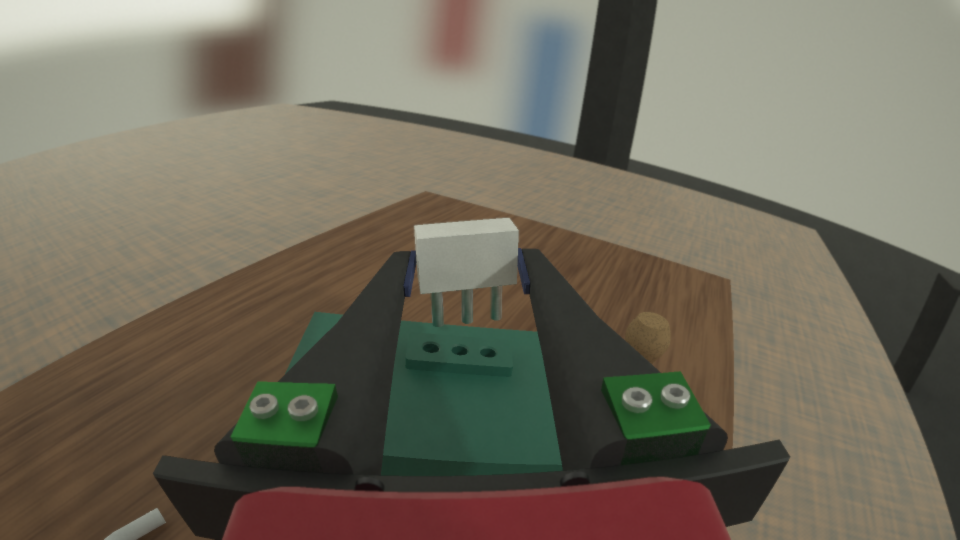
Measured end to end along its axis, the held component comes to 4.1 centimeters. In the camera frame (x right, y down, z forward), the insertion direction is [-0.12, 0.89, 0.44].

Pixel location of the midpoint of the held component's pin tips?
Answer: [467, 320]
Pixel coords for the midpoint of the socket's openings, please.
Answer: [459, 349]
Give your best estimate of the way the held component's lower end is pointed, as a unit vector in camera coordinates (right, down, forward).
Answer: [0.01, 0.89, 0.46]
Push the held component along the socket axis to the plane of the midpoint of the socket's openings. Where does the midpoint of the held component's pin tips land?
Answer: [464, 346]
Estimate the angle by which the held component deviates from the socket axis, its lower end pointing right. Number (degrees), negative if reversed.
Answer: 7
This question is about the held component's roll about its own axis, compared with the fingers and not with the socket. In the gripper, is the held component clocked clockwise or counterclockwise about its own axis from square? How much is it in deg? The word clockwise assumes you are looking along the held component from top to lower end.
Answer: Counterclockwise, 9°
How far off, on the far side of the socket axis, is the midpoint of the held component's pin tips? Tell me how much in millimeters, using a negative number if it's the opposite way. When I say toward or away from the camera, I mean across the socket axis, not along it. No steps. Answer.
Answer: 2.3
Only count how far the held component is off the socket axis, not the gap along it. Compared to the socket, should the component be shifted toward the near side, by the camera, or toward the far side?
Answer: Toward the near side, 2.3 mm.
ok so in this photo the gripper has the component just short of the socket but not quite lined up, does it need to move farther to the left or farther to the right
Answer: farther to the left
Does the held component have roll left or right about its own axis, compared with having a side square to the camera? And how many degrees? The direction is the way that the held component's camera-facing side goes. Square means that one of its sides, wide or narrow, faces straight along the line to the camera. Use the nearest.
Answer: Right, 9°
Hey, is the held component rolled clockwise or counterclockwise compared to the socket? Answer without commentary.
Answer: Counterclockwise
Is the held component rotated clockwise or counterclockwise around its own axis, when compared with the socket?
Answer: Counterclockwise
